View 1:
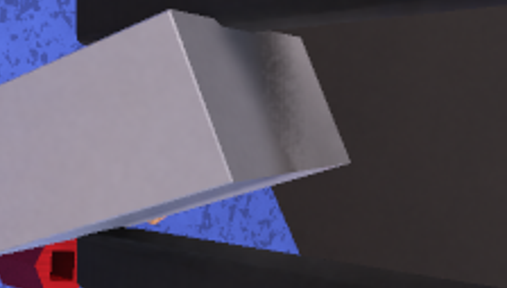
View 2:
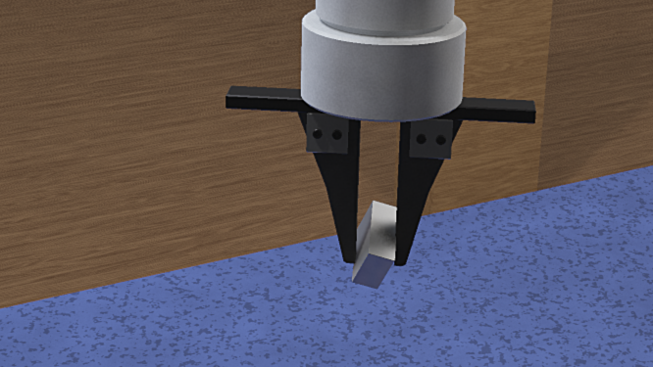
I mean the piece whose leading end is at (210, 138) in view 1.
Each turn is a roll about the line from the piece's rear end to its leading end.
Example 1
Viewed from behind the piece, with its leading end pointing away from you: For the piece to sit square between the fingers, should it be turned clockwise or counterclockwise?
Clockwise

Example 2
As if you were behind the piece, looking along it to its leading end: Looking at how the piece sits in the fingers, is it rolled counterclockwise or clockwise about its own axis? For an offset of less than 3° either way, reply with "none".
Counterclockwise

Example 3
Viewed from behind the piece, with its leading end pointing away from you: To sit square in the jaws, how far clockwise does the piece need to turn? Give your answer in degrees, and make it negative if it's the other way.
20

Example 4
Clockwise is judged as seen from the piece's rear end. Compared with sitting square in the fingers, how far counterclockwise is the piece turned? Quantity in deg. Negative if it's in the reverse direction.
20
